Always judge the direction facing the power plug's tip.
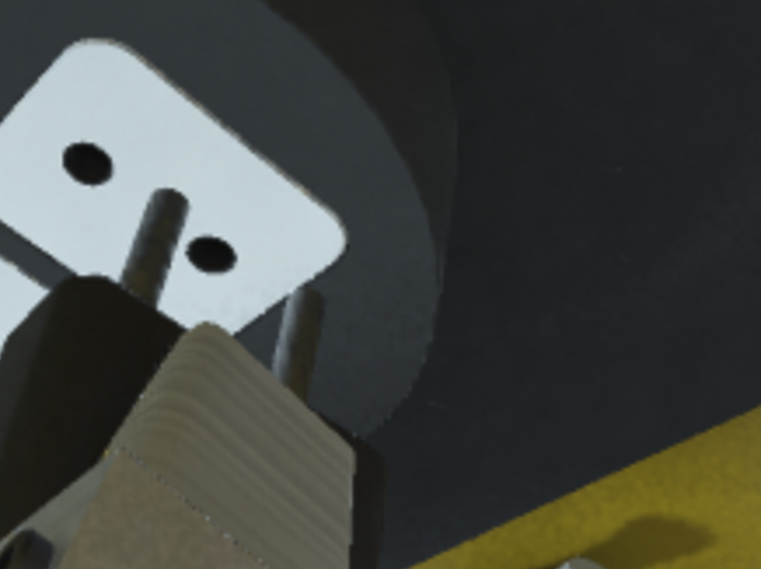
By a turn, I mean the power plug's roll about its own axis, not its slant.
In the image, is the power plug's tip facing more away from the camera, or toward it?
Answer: Away
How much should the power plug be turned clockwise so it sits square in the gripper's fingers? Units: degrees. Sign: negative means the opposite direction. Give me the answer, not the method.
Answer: -1
